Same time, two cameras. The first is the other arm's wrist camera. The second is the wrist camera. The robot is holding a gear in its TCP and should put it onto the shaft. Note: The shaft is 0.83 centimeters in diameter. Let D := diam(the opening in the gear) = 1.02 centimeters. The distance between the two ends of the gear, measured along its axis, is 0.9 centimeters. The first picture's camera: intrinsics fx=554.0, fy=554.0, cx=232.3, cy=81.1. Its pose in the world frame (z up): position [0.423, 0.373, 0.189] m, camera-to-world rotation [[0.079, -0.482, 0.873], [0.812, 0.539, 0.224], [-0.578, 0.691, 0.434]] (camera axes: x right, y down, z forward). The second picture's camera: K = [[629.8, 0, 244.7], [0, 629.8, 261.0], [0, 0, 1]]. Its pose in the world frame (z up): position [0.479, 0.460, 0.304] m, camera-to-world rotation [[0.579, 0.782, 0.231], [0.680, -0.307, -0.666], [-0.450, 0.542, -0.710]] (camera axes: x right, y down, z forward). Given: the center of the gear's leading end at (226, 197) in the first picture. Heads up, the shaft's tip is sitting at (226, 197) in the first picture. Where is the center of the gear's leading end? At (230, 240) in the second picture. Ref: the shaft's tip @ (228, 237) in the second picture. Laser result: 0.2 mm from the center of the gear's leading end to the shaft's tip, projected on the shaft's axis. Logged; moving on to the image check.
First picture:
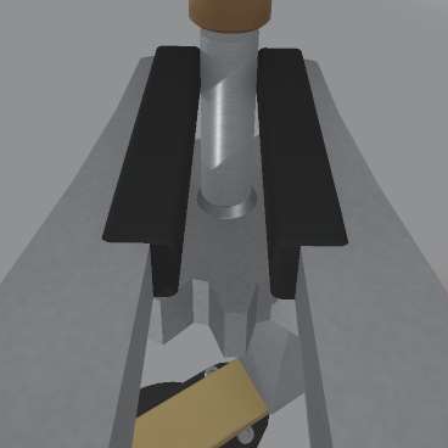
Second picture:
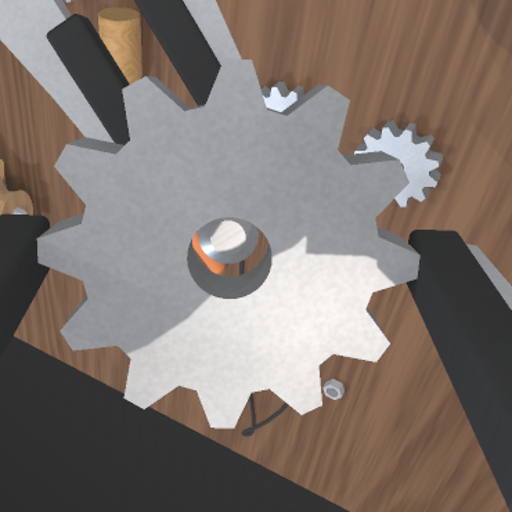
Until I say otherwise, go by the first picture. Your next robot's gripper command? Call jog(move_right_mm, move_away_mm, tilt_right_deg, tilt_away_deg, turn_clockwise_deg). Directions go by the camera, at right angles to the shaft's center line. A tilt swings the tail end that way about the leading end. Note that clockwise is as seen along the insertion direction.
jog(-0.1, -0.4, 0, 0, 0)
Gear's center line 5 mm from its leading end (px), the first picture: (226, 219)
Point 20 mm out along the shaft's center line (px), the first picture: (224, 281)
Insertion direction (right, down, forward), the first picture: [0.02, -0.87, -0.48]
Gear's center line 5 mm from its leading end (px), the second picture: (229, 249)
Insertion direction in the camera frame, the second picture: [-0.01, -0.28, 0.96]
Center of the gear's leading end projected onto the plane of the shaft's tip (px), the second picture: (230, 239)
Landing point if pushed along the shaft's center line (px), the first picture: (226, 196)
